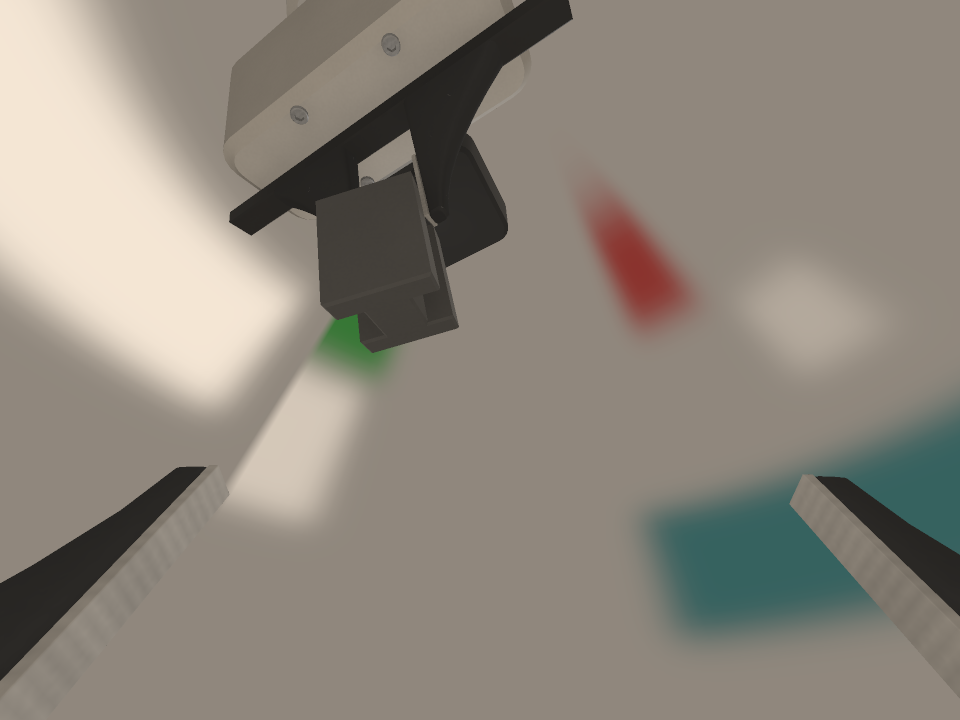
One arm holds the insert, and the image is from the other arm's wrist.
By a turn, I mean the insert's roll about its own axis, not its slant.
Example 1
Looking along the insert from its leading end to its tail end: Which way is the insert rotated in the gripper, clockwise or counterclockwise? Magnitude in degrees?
clockwise, 16°

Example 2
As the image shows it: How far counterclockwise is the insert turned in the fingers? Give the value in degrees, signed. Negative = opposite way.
-16
